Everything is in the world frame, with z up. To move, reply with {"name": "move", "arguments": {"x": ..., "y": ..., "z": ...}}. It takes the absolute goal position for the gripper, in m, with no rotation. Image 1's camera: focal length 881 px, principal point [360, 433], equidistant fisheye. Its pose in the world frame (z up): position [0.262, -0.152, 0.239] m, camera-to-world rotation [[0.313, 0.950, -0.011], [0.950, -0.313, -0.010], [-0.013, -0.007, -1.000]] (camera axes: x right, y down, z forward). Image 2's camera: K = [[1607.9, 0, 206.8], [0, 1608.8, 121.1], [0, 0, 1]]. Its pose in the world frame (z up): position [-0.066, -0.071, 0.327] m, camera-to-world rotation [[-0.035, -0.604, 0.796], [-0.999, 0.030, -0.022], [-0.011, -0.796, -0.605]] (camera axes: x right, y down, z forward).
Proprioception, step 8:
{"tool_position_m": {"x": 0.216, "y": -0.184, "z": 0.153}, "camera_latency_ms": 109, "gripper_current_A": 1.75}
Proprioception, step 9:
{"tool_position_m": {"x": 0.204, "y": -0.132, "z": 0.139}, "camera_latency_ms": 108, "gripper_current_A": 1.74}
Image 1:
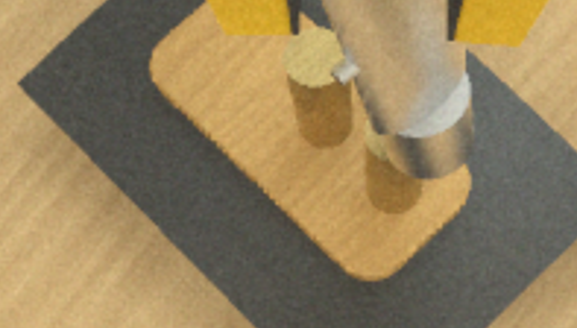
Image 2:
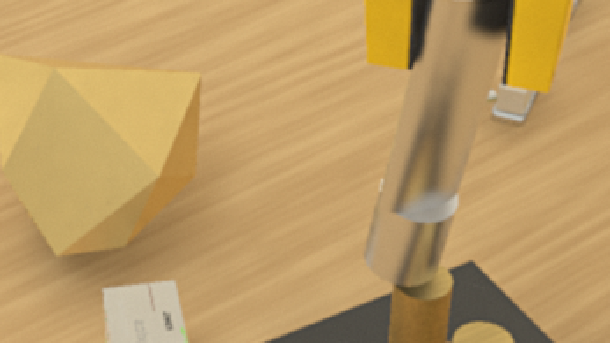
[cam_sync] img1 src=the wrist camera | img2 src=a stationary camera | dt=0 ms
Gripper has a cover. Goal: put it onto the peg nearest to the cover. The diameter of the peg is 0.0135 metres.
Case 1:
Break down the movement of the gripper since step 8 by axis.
{"x": -0.012, "y": 0.052, "z": -0.014}
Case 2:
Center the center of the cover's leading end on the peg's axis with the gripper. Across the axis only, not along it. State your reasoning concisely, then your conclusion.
Now at {"x": 0.204, "y": -0.132, "z": 0.139}
Move by {"x": -0.004, "y": -0.005, "z": 0.000}
x: 0.204 - 0.004 = 0.200
y: -0.132 - 0.005 = -0.137
z: 0.139 + 0.000 = 0.139
So: {"name": "move", "arguments": {"x": 0.200, "y": -0.137, "z": 0.139}}
